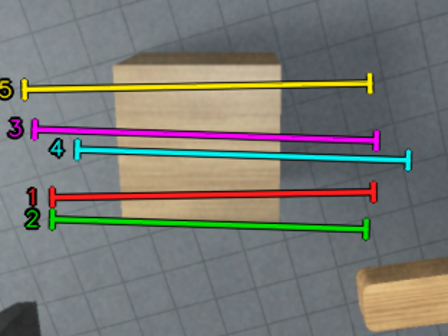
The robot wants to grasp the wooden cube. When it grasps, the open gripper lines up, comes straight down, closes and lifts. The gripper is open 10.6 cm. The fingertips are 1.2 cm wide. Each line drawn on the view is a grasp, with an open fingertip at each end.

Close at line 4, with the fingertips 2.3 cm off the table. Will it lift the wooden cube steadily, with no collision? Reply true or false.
true
